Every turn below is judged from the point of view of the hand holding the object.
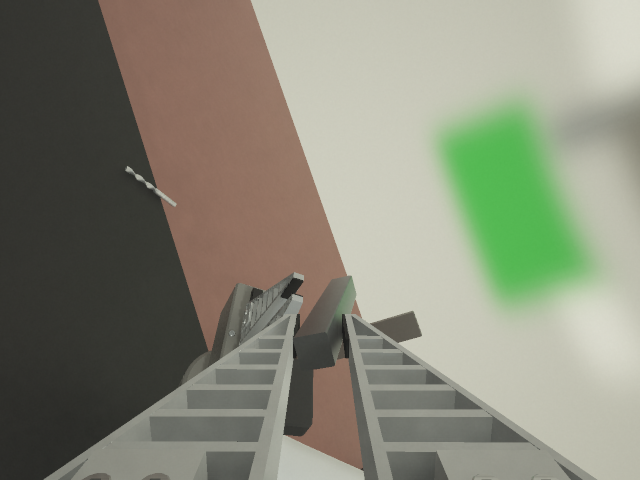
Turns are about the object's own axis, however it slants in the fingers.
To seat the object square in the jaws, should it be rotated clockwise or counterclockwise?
Clockwise
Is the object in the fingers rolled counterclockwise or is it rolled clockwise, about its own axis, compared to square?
Counterclockwise
